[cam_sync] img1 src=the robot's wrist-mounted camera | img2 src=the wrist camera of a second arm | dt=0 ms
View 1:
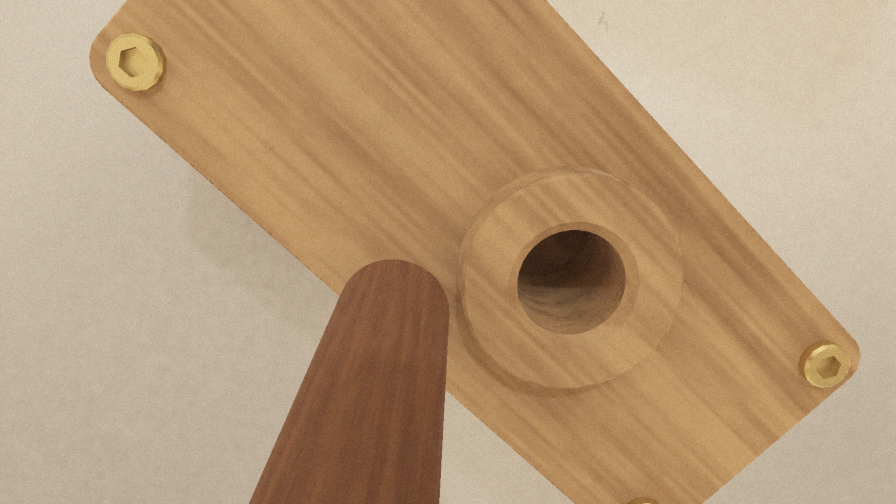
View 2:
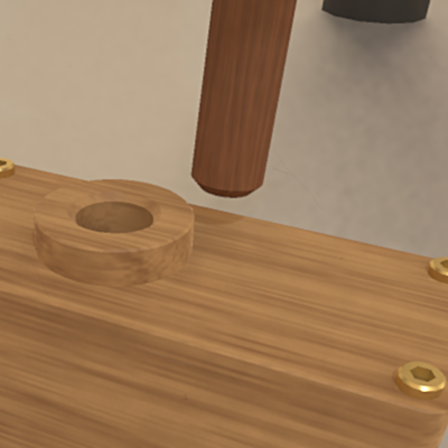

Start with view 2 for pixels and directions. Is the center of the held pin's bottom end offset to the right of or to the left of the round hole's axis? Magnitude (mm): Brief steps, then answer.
Tip at (225, 188), round hole at (114, 211)
Gap along the axis ≈ 0.6 mm
Pushed straight in, it lands at (225, 191)
Its miss has a component of 109.3 px to the right
Scale that way ≈ 5.49 px/mm
Offset = 109.3 / 5.49 = 19.9 mm
Answer: 19.9 mm right
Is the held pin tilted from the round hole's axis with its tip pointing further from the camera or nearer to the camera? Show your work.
If it were straight, the held pin would be seen about 67° from end-on
It's seen about 71° from end-on
Its rear end leans 71 - 67 = 4° further from the camera, so its tip points nearer to the camera
Answer: Nearer
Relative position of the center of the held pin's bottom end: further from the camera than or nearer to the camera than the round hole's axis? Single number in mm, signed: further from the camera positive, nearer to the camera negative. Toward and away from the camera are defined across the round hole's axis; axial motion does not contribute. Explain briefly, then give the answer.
View 2: tip at (225, 188), round hole at (114, 211)
View 1: tip at (395, 305), round hole at (574, 286)
Let g be the gap along the axis, d the offset away from view 2's camera, and s the offset to the right in view 2
s ≈ 19.9 mm
In view 2 it looks 4.3 mm out along the axis: 0.9 g + 0.43 d - 0.04 s = 4.3
In view 1 it looks -19.2 mm across the axis (right is positive): -0.86 d - 0.51 s = -19.2
Solving: g = 0.6 mm, d = 10.5 mm
Answer: 10.5
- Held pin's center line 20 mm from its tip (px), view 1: (377, 382)
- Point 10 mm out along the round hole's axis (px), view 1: (593, 313)
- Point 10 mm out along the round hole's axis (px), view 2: (114, 155)
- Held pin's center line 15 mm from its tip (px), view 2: (238, 104)
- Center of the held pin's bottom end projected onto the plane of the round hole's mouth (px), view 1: (395, 303)
